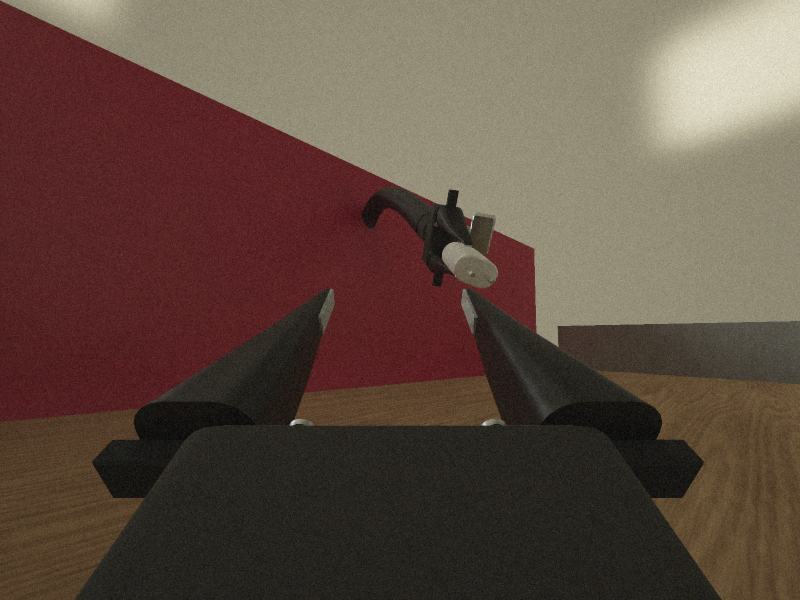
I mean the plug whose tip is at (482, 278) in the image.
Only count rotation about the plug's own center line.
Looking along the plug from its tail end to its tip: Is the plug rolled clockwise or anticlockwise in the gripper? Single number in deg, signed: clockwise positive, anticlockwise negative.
-16
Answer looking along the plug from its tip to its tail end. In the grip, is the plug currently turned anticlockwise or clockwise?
Clockwise
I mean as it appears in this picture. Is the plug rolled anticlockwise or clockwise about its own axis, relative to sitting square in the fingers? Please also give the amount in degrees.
16° clockwise
